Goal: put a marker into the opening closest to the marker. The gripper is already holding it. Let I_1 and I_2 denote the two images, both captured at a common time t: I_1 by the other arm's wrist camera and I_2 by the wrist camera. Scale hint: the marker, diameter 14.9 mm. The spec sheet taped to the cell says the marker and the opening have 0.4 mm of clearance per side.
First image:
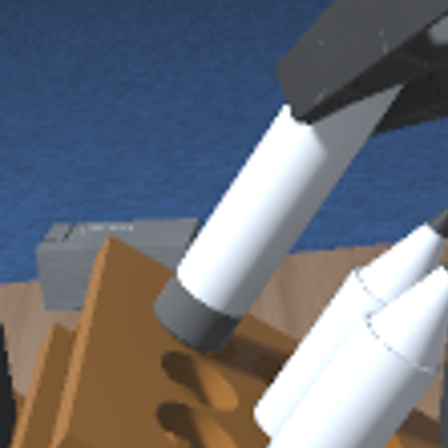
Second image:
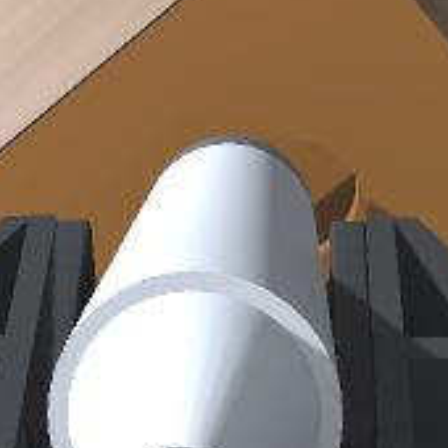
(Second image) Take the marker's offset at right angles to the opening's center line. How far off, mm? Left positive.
4.9 mm
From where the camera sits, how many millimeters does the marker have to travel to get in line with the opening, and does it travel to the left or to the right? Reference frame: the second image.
4.9 mm, to the right
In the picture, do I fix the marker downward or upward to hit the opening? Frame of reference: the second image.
Fix it downward in the picture.
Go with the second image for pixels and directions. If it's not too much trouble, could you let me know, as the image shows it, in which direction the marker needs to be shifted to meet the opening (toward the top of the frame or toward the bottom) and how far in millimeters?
Toward the bottom of the frame, 0.8 mm
